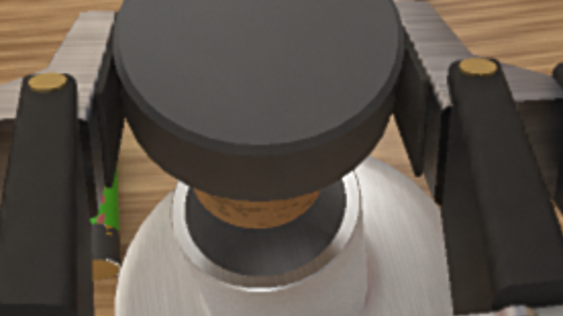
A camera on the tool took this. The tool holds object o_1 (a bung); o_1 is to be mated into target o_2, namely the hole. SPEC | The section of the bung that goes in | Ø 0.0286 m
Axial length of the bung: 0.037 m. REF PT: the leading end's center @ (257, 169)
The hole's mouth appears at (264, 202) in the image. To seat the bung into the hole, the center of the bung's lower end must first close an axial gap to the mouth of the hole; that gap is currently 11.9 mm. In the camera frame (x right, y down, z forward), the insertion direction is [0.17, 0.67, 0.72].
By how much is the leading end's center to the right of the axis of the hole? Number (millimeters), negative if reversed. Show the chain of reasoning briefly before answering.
Leading end at (257, 169), hole at (264, 202)
Gap along the axis ≈ 11.9 mm
Pushed straight in, it lands at (266, 202)
Its miss has a component of 1.2 px to the right
Scale that way ≈ 5.62 px/mm
Offset = 1.2 / 5.62 = 0.2 mm
=> 0.2
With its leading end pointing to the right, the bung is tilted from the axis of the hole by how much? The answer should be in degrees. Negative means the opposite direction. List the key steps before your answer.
Leading end at (257, 169)
30 mm back along its center line: (258, 59)
If it were straight, that would be at (229, 62)
The difference has a component of 28.7 px to the right
At about 7.07 px/mm, that's 28.7 / 7.07 = 4.1 mm
Its top leans asin(4.1 / 30) = 8° that way, so its leading end points to the left
=> -8
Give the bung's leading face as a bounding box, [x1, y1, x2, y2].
[190, 114, 324, 228]
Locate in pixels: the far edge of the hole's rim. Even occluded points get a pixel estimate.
(247, 137)
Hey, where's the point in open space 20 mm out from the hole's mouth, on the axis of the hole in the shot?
(249, 143)
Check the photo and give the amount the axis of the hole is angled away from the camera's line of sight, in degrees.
29
